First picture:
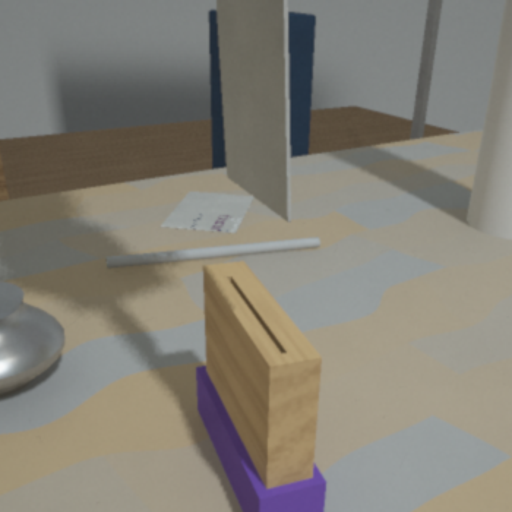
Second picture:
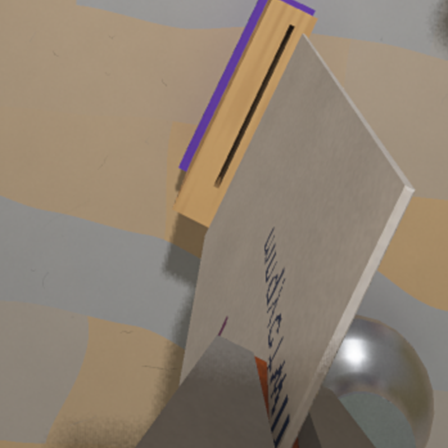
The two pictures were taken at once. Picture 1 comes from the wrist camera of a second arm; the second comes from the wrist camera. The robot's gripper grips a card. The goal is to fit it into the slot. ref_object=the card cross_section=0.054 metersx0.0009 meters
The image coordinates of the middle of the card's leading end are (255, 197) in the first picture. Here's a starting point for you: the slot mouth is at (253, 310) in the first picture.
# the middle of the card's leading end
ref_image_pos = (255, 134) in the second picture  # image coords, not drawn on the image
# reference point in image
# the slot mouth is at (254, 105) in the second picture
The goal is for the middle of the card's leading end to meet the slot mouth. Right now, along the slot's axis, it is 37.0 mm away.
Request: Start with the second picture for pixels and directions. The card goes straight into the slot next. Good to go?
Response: No. Tilt the card's back end 4° toward the top of the picture, pivoting on its tip. Then guide it straight in.
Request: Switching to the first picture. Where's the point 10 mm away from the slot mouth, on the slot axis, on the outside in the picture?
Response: (254, 282)
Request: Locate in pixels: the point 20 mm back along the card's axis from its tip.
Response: (252, 124)
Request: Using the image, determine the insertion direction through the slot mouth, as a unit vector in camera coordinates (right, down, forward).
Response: [-0.06, 0.86, 0.51]
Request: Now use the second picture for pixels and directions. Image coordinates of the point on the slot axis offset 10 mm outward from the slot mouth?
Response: (254, 112)
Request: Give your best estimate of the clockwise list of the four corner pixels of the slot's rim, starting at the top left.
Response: (289, 25), (294, 28), (219, 186), (214, 184)
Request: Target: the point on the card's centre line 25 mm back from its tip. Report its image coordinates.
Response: (255, 177)
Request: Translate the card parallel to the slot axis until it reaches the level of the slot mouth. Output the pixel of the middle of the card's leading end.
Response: (255, 104)
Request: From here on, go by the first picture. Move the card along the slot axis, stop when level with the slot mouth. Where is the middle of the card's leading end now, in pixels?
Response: (254, 311)
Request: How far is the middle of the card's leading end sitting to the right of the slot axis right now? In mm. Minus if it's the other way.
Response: +0.1
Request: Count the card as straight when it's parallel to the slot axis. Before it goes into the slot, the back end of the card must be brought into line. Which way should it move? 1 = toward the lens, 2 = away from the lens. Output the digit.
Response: 1
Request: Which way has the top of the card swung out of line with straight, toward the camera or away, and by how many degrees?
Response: Away from the camera, 3°
